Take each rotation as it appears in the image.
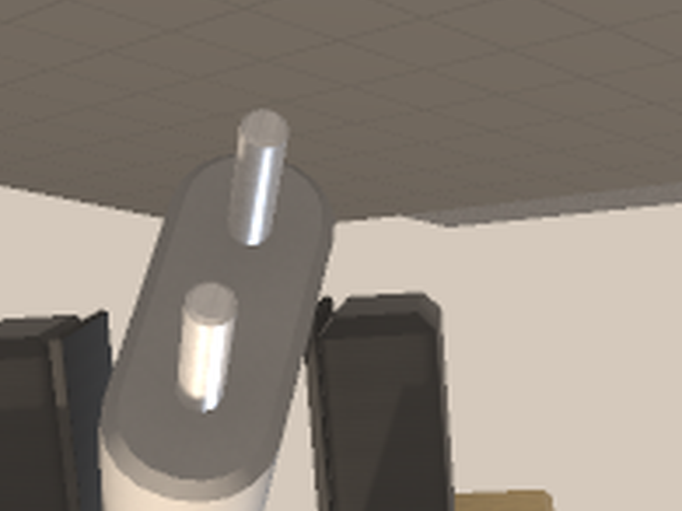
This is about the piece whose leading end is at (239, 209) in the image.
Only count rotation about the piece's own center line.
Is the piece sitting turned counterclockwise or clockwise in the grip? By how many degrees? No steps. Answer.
clockwise, 12 degrees
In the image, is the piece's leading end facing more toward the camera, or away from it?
toward
